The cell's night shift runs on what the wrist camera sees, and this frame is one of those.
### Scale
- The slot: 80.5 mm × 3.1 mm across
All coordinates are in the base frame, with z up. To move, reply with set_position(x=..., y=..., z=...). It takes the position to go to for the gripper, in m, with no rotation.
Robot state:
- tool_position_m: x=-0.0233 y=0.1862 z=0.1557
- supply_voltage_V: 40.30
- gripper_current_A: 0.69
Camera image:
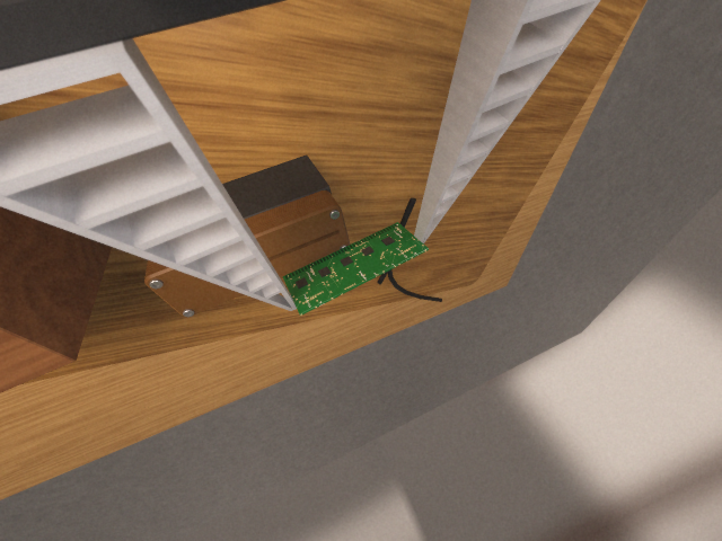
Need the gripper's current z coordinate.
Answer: 0.1557 m

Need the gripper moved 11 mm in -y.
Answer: set_position(x=-0.0233, y=0.1752, z=0.1557)
